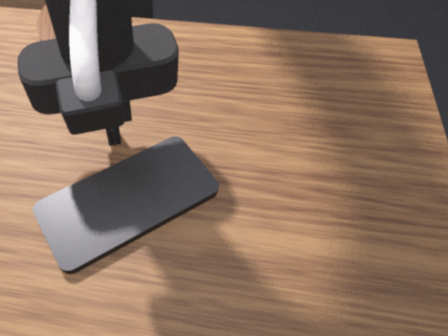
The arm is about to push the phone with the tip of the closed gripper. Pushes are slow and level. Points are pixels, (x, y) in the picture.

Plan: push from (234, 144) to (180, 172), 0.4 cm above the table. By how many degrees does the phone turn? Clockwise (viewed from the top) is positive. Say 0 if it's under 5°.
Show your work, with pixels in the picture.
In the picture, it goes mostly left.
The center of mass is at (127, 199).
The push's line passes through the center of mass.
Pushing left, through the center of mass, slides it with almost no turn.
Answer: 0
